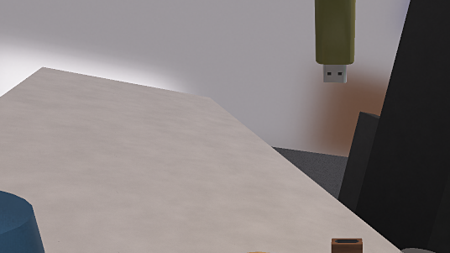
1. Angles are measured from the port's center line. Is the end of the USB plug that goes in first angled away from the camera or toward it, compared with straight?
away
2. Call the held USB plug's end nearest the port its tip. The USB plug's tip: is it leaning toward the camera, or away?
away
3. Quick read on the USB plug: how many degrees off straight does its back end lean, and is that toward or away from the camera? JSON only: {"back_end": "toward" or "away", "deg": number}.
{"back_end": "toward", "deg": 14}
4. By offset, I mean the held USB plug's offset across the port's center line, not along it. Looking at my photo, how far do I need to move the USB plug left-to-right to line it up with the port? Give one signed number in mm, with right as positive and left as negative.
+4 mm
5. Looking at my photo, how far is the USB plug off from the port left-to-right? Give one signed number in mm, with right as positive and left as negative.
-4 mm
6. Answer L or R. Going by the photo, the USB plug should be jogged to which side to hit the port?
R
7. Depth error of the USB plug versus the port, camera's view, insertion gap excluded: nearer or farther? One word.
farther
